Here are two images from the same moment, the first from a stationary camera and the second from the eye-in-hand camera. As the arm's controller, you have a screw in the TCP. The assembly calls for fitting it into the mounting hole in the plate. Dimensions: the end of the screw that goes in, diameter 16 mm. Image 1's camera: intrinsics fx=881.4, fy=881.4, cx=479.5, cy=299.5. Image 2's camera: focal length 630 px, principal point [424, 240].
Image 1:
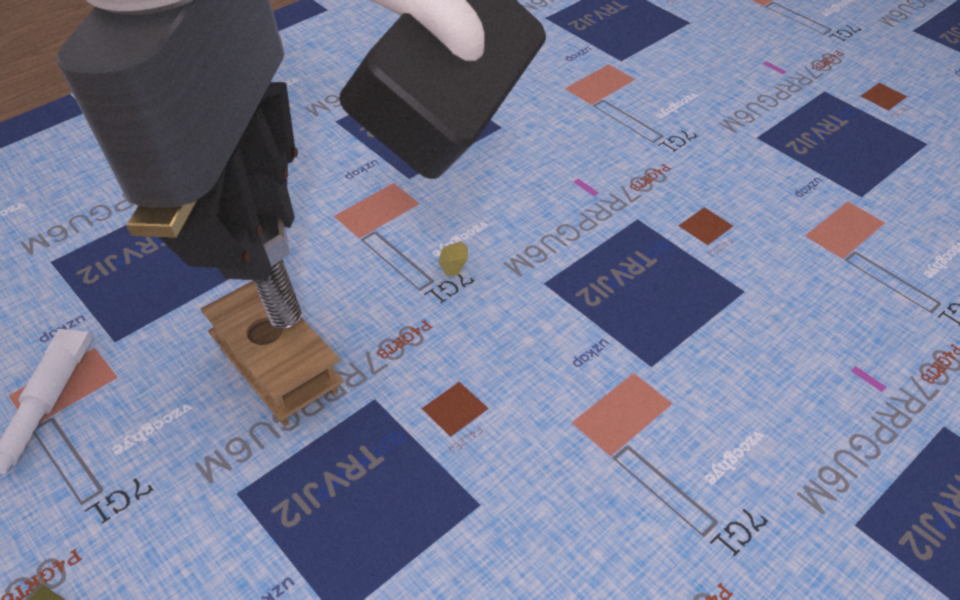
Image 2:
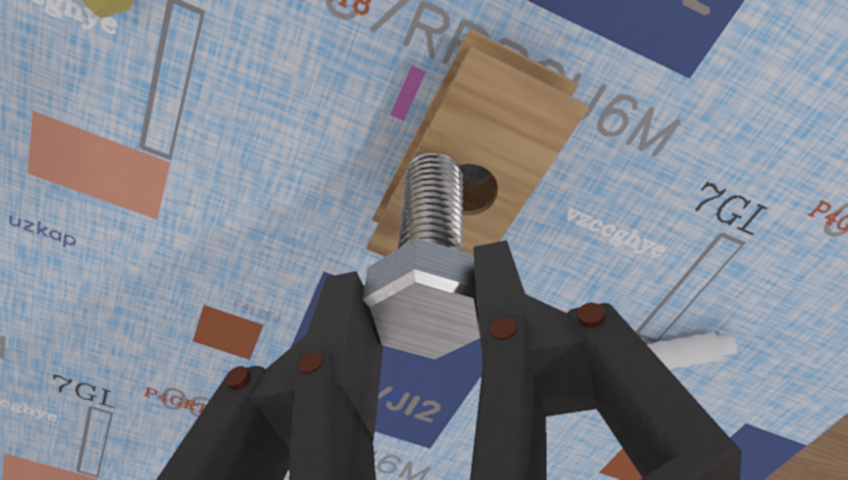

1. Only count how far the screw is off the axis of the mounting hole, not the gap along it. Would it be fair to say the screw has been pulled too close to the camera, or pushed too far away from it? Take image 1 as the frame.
pushed

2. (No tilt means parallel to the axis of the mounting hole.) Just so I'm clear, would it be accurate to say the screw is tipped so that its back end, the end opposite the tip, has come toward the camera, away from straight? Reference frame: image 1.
No

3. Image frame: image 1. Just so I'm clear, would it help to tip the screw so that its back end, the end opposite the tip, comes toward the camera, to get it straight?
Yes

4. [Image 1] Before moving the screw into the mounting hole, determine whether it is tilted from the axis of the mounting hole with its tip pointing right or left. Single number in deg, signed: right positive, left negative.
5.3

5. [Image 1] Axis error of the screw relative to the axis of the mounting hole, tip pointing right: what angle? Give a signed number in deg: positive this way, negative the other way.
5.3
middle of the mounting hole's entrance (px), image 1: [264, 331]
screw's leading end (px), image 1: [286, 317]
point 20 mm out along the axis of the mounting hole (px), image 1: [257, 303]
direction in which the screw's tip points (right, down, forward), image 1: [0.11, 0.71, 0.70]
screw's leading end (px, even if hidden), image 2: [433, 174]
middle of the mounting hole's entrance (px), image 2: [468, 190]
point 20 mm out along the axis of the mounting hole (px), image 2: [469, 228]
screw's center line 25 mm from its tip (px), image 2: [430, 233]
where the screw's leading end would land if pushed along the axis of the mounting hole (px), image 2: [433, 170]
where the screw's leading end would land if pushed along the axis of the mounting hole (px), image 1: [287, 320]

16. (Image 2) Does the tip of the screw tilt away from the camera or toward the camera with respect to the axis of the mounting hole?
toward

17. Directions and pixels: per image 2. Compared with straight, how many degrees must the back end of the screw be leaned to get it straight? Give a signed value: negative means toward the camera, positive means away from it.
-7.5°

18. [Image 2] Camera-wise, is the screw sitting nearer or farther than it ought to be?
nearer

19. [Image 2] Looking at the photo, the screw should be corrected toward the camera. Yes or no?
No
